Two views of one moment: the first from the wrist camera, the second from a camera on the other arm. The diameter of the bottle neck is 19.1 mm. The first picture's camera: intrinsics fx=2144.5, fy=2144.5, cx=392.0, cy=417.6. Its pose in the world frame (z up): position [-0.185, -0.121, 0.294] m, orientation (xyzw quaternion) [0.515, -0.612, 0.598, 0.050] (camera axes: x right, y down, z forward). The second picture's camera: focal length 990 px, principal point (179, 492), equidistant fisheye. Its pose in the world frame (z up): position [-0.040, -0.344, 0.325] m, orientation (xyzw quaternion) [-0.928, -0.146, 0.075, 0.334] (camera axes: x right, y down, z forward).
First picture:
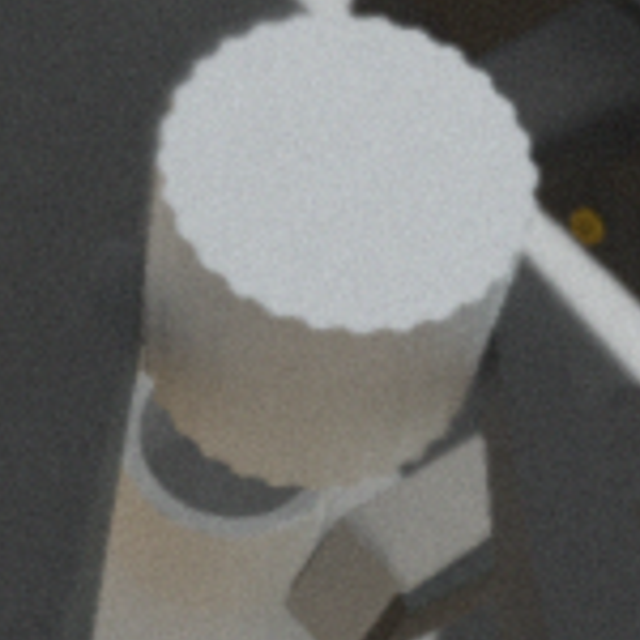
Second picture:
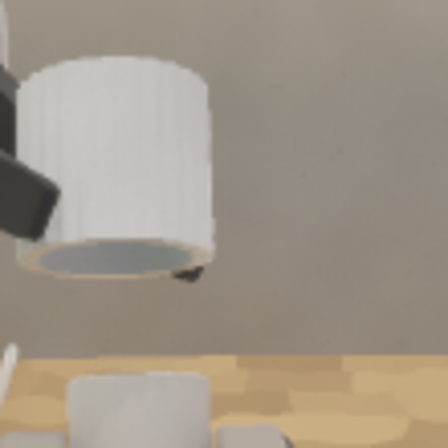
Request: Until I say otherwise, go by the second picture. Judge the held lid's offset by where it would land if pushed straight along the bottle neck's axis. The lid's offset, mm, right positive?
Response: -2.6 mm
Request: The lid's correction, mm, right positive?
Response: 2.6 mm
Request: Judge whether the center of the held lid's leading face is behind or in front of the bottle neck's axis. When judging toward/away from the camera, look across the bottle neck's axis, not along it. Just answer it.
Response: In front
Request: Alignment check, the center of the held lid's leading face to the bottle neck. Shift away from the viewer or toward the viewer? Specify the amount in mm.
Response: Away, 3.6 mm
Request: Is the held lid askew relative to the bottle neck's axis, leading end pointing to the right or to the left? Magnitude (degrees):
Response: 0°
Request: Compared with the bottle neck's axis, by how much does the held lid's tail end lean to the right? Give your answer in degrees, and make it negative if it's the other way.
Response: 0
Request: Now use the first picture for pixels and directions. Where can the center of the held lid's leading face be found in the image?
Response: (306, 339)
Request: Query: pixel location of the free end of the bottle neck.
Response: (231, 433)
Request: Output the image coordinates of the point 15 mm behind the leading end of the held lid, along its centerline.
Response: (332, 237)
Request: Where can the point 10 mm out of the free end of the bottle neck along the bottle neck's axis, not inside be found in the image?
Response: (243, 377)
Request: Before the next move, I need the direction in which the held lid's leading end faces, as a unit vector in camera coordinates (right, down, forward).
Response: [-0.16, 0.46, 0.87]
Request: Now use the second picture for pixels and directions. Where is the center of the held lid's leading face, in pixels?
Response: (115, 260)
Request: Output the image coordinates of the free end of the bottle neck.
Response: (138, 379)
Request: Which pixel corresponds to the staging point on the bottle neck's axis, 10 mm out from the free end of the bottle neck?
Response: (135, 306)
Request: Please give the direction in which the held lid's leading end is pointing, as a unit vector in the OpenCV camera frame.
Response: [0.03, 1.00, 0.03]
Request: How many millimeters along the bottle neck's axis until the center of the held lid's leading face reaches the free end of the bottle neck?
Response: 15.8 mm
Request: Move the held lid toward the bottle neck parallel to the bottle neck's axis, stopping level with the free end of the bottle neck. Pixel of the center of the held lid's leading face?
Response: (118, 377)
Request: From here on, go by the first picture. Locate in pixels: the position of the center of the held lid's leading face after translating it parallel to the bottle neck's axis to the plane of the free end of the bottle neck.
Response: (283, 430)
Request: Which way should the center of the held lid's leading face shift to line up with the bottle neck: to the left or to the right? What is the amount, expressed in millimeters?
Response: Left, 4.2 mm
